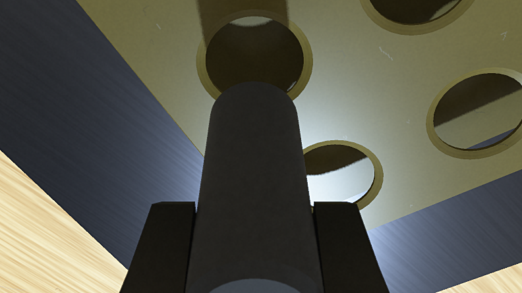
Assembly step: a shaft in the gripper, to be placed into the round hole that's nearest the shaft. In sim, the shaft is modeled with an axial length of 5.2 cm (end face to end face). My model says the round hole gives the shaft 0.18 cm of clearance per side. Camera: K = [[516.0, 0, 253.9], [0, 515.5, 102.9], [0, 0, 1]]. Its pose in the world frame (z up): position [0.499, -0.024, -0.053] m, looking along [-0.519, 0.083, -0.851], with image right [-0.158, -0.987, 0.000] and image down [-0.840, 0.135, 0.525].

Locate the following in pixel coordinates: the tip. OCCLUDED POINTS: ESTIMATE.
(253, 116)
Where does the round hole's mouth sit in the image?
(254, 64)
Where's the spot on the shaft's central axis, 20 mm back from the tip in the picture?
(254, 172)
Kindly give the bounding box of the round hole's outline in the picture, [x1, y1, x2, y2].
[205, 18, 303, 106]
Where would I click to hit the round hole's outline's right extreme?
(304, 64)
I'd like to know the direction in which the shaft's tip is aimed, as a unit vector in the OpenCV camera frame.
[0.00, -0.49, 0.87]
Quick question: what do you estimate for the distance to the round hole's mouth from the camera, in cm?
11.7 cm
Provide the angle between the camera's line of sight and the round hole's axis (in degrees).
27
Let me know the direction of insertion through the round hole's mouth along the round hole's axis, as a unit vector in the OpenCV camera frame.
[0.00, -0.53, 0.85]
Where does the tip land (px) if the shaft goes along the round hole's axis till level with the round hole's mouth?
(253, 92)
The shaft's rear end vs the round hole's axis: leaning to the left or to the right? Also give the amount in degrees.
0 degrees
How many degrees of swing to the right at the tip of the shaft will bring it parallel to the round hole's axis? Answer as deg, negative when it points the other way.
0
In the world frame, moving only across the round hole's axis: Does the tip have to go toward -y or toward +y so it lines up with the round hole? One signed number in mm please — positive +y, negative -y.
-1.3
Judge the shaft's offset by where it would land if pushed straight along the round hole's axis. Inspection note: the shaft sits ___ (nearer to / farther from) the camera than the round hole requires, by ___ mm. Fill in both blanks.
Farther from, 7.5 mm
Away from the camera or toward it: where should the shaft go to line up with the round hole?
Toward it
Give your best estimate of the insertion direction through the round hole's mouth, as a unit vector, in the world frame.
[0.00, 0.00, -1.00]
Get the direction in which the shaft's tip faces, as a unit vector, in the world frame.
[-0.04, 0.01, -1.00]
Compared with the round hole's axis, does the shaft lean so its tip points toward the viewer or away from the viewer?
away
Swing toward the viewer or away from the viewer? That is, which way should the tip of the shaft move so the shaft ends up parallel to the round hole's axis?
toward
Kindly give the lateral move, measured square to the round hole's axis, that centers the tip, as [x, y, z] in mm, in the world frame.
[7.3, -1.3, 0.0]
